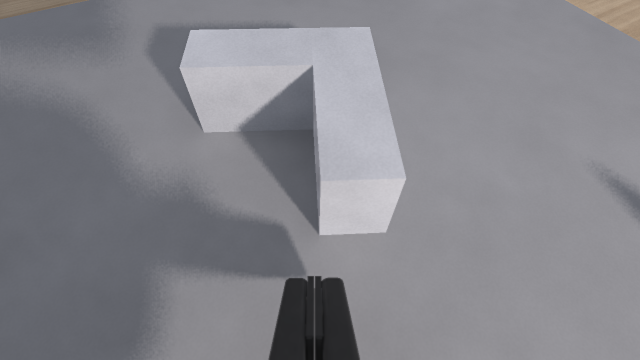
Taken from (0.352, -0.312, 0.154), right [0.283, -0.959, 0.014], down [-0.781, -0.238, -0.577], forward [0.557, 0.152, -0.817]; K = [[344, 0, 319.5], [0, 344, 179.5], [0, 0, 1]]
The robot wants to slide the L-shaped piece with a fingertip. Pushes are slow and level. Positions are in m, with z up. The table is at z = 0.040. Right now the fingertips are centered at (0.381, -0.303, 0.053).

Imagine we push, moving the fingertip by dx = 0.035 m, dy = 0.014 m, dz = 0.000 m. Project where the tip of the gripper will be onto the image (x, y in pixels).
(305, 186)

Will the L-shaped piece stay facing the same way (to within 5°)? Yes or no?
Yes
